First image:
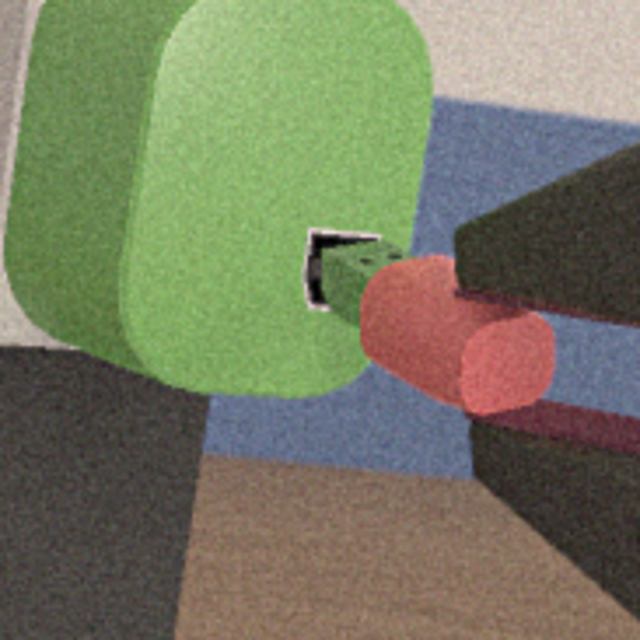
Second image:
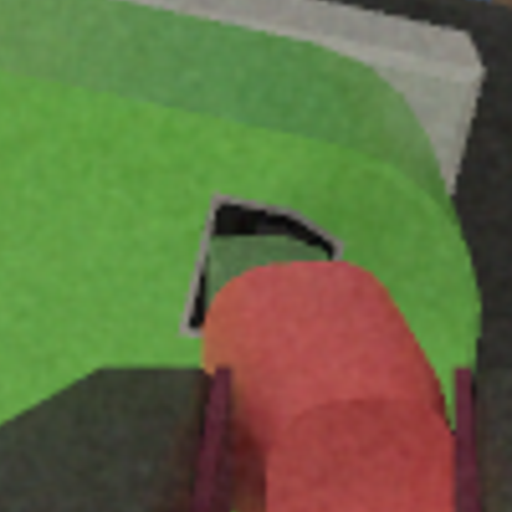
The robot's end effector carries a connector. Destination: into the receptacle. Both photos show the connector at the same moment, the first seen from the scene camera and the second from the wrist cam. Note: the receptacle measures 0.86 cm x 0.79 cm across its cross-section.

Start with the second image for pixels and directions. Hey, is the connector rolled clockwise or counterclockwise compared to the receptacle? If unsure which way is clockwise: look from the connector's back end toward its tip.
counterclockwise
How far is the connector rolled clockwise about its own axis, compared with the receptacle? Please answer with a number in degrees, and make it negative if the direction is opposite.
-14
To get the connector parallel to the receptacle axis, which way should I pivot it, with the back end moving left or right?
left
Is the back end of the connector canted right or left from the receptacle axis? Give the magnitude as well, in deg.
right, 7°
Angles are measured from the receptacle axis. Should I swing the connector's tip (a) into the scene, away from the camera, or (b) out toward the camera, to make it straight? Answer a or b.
a
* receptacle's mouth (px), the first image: (339, 271)
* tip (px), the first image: (352, 275)
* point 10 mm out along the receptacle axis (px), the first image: (388, 287)
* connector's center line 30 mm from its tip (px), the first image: (501, 362)
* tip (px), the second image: (265, 294)
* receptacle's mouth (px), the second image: (264, 277)
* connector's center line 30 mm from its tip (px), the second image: (357, 491)
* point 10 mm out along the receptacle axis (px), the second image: (271, 331)
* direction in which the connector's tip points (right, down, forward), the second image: [-0.21, -0.27, 0.94]
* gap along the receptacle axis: 0.28 cm
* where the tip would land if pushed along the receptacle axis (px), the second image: (263, 279)
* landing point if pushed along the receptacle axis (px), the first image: (338, 271)
